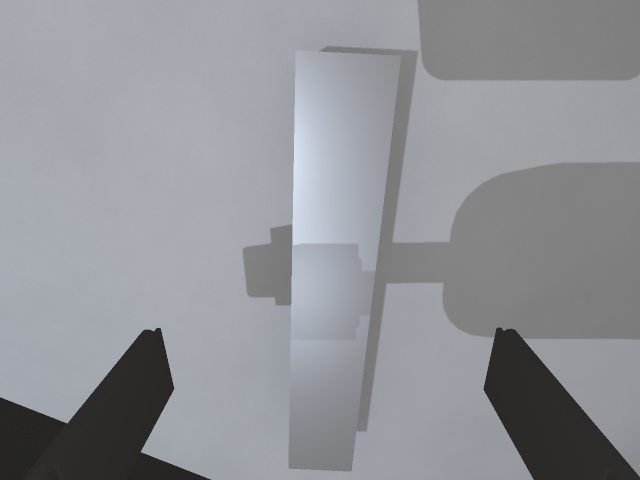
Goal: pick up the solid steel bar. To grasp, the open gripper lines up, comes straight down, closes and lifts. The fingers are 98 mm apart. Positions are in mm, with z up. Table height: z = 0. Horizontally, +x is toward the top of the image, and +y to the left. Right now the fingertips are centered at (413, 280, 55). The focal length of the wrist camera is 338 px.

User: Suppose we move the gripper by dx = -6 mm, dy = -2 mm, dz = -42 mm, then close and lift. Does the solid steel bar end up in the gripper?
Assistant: Yes.

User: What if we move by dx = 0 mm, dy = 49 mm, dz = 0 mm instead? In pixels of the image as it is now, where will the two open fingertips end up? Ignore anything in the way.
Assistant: (13, 357) and (328, 357)

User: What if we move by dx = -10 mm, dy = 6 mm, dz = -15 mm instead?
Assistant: (174, 353) and (448, 353)
